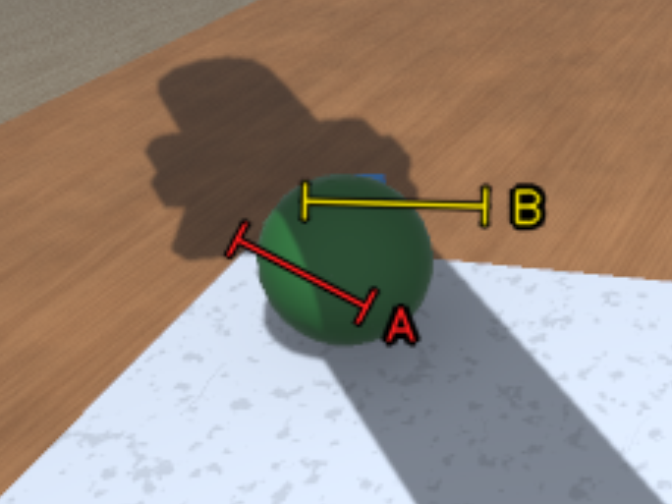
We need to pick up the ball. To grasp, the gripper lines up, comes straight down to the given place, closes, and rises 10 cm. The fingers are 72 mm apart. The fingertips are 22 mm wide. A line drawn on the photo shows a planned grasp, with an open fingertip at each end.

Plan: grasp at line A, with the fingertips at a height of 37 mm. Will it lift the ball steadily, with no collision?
Yes.
